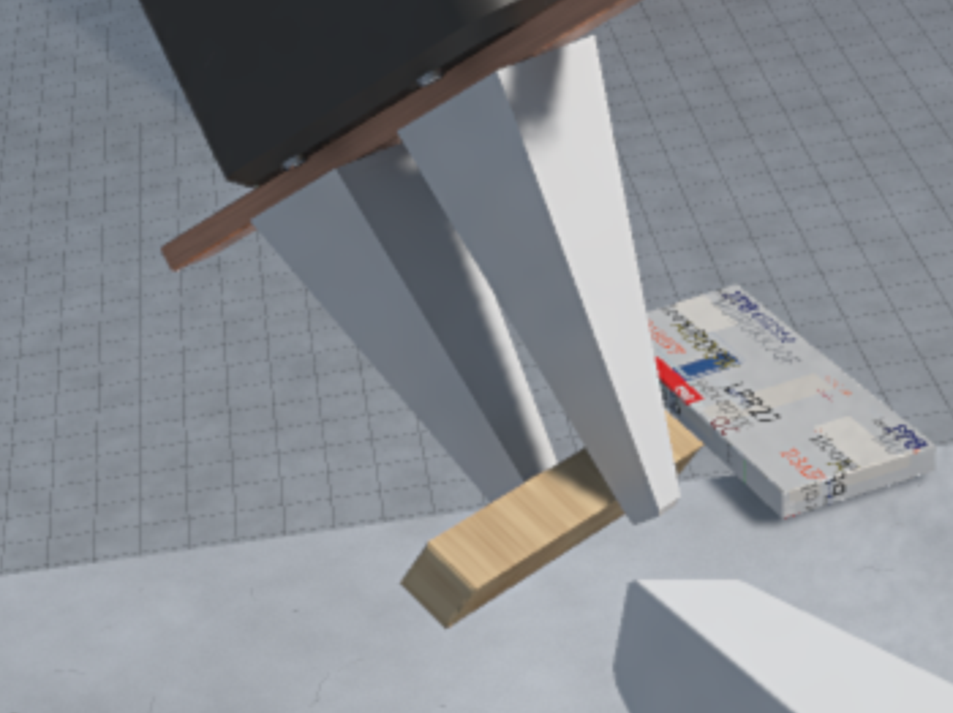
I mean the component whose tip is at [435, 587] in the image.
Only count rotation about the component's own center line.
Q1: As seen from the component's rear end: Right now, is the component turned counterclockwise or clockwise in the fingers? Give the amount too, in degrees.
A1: 26 degrees clockwise
